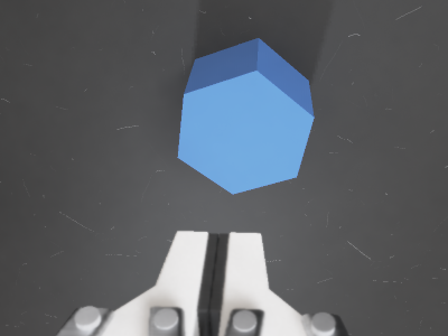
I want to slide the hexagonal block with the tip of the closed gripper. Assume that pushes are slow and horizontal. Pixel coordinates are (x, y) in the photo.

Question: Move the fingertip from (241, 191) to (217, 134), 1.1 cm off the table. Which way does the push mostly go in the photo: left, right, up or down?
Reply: up

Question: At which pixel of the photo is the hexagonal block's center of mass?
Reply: (245, 117)

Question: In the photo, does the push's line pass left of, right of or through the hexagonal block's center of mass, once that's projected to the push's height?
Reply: Left of it

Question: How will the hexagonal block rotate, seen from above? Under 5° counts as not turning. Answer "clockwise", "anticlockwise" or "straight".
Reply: clockwise
